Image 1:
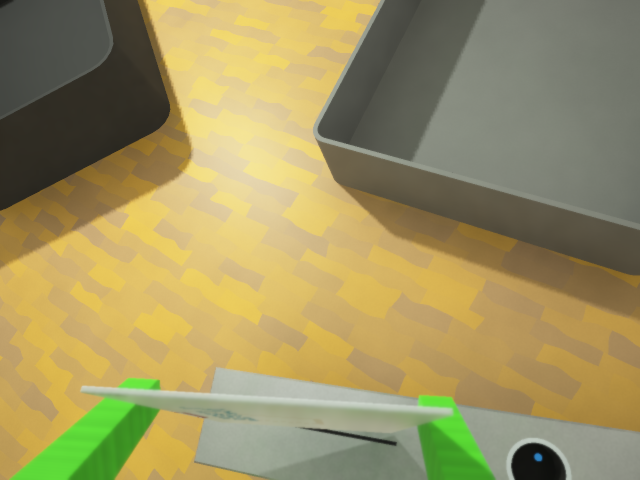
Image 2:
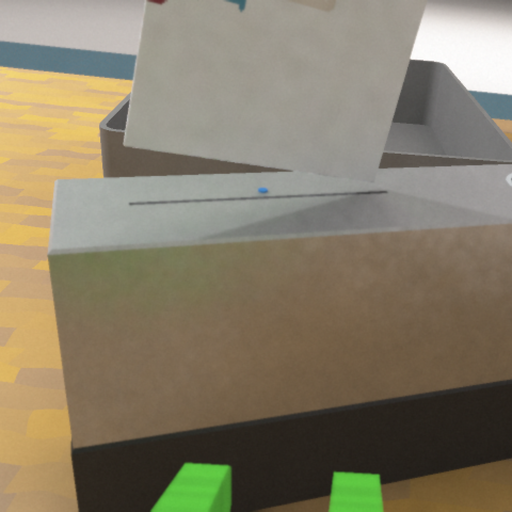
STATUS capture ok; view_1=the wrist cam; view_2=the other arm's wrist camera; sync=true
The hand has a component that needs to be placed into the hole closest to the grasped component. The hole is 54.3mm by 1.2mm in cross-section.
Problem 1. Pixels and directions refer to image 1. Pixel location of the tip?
(305, 426)
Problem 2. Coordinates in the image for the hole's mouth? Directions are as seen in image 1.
(314, 428)
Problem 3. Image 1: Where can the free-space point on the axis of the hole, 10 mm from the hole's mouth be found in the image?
(305, 429)
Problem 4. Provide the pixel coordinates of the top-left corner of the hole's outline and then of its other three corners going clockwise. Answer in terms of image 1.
(243, 413), (393, 441), (392, 445), (242, 417)
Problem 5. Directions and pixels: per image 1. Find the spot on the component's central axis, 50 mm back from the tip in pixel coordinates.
(288, 416)
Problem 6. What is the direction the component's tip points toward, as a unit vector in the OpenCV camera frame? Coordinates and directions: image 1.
[0.03, 0.42, 0.91]
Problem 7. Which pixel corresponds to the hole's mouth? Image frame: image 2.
(266, 197)
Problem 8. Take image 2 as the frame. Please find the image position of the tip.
(260, 165)
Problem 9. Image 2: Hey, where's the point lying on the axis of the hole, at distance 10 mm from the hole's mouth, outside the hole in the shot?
(268, 151)
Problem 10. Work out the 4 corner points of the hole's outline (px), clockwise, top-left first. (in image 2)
(135, 202), (381, 191), (383, 193), (135, 204)
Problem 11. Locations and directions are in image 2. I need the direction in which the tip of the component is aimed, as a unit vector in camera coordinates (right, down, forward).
[-0.26, 0.91, 0.33]
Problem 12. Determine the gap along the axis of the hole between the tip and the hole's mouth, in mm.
6.8 mm
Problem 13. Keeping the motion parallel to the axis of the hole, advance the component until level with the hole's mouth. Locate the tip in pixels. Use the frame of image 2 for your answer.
(259, 196)
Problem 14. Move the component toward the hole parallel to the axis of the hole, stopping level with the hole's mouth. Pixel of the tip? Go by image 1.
(310, 426)
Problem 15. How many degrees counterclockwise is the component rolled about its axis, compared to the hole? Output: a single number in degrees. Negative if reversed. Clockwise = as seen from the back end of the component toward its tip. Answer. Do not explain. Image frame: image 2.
6
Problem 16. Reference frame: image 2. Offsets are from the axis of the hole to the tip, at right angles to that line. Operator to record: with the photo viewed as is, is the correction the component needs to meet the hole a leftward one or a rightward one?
Rightward
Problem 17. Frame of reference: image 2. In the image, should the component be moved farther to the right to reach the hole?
Yes
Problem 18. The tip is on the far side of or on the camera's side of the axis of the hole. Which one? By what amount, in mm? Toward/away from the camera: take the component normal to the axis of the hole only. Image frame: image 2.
Far side, 0.3 mm
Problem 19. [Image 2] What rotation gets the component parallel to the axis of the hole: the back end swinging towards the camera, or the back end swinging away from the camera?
Towards
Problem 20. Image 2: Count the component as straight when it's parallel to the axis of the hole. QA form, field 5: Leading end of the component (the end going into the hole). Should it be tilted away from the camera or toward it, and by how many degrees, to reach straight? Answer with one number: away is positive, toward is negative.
7°
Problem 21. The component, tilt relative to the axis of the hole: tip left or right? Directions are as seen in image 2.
Left
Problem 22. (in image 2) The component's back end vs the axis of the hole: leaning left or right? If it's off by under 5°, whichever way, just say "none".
Right
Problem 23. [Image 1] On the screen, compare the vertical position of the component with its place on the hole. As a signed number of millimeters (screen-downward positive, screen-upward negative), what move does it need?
+0.8 mm
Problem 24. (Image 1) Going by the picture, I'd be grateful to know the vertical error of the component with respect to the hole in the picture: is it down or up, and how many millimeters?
Up, 0.8 mm
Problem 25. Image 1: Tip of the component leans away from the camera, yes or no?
Yes
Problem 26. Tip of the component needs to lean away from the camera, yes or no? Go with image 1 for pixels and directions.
No
